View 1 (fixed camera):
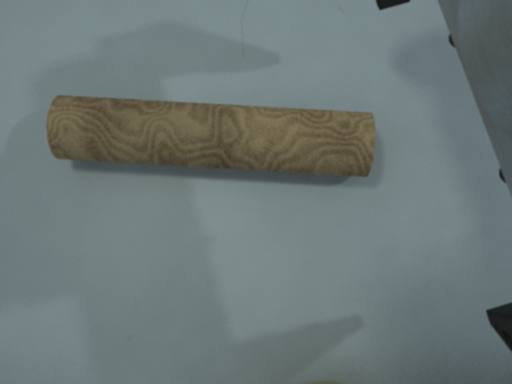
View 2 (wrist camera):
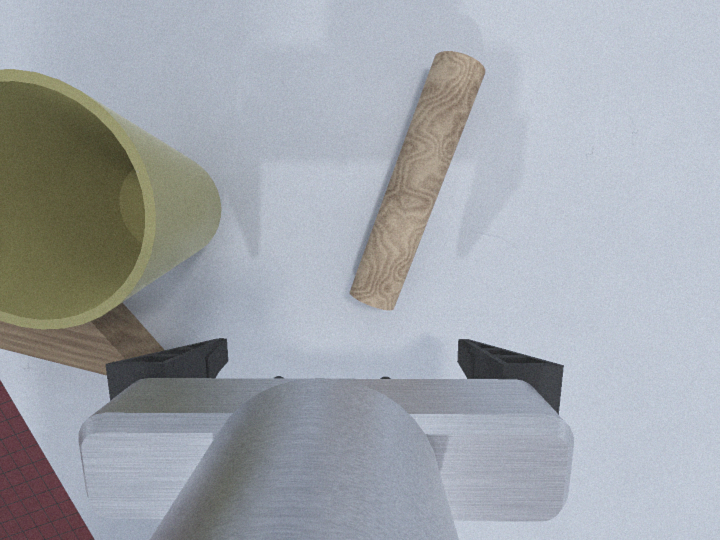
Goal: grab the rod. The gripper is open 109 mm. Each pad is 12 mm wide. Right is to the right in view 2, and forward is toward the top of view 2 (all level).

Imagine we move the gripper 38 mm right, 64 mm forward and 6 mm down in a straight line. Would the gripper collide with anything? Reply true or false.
false
